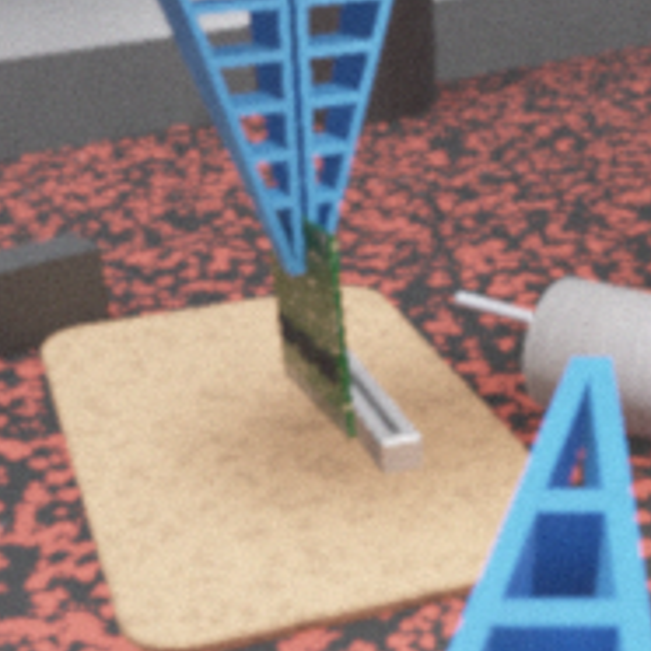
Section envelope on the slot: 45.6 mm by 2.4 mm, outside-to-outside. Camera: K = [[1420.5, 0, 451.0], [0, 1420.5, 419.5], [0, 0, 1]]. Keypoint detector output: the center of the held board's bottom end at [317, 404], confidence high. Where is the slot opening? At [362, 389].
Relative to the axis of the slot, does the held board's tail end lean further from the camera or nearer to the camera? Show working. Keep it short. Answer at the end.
If it were straight, the held board would be seen about 65° from end-on
It's seen about 71° from end-on
Its tail end leans 71 - 65 = 6° further from the camera, so its bottom points nearer to the camera
Answer: Further
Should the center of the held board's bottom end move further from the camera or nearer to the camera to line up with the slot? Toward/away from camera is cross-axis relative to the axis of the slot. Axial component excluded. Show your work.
Bottom at [317, 404], slot at [362, 389]
Gap along the axis ≈ 2.4 mm
Pushed straight in, it lands at [318, 414]
Its miss has a component of 21.9 px nearer to the camera
Scale that way ≈ 2.02 px/mm
Offset = 21.9 / 2.02 = 10.8 mm
Answer: Further
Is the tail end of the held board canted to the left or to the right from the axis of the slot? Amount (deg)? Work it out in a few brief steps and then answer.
Bottom at [317, 404]
20 mm back along its center line: [307, 309]
If it were straight, that would be at [310, 312]
The difference has a component of 3.1 px to the left
At about 5.07 px/mm, that's 3.1 / 5.07 = 0.6 mm
Its tail end leans asin(0.6 / 20) = 2° that way, so its bottom points to the right
Answer: Left, 2 degrees
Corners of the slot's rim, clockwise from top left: [327, 351], [338, 350], [402, 432], [390, 434]
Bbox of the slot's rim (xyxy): [327, 350, 402, 434]
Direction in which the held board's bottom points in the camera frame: [0.07, 0.93, 0.35]
